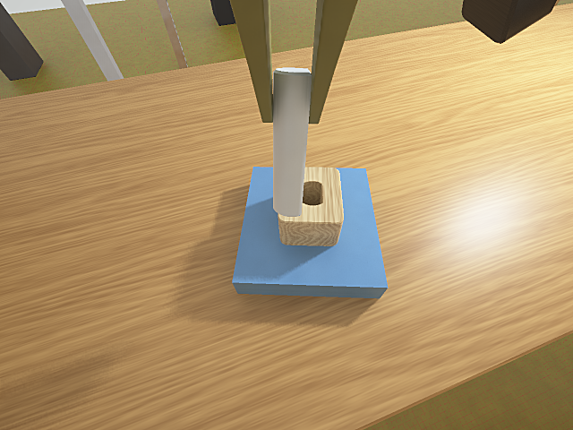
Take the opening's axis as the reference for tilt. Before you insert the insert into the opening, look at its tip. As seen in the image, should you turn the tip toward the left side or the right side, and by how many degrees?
The right side, 2 degrees
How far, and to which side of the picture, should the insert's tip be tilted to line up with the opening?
2° to the right
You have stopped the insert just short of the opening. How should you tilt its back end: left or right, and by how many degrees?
Left, 2°
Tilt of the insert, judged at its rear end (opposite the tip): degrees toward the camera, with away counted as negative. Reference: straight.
-19°
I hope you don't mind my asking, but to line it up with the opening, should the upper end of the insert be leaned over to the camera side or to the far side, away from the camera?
Camera side
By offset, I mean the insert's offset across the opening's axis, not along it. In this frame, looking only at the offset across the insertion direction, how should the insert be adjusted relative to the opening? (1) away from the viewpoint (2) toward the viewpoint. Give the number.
1
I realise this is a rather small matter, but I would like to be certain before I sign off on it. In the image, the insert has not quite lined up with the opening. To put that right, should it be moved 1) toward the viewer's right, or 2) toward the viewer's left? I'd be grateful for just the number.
1
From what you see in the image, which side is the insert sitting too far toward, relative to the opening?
The left
